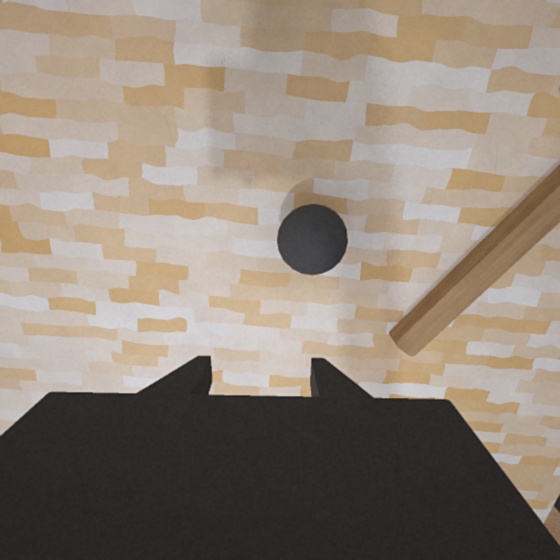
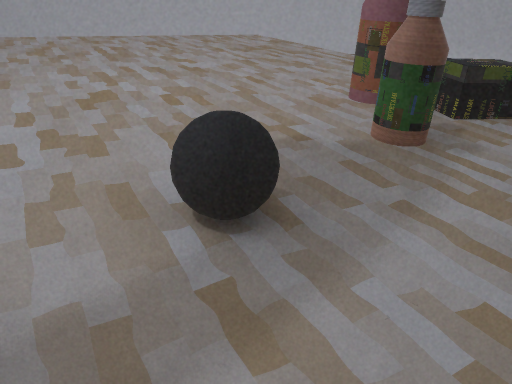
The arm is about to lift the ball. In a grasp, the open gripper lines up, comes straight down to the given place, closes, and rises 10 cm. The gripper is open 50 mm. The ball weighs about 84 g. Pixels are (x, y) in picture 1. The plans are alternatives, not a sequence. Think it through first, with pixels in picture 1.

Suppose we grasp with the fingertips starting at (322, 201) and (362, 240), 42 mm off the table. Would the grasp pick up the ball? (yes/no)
Way in: a finger hits the ball at (316, 208).
Answer: no

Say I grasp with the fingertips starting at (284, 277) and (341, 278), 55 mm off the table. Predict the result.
Way in: clear.
The fingers overlap it by 1 mm from their tips.
They only catch its edge, so the first finger pushes it aside.
Answer: A finger catches its edge, and pushes it aside.
